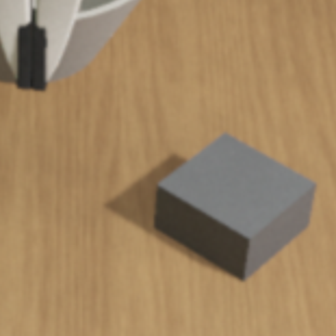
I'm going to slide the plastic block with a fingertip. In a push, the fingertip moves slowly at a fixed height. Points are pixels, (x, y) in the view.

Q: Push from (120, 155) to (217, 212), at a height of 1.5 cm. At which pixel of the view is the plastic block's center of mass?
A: (234, 205)

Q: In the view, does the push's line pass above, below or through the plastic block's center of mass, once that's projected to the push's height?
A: Below it

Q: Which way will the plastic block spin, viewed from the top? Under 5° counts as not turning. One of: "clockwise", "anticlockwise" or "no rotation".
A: anticlockwise
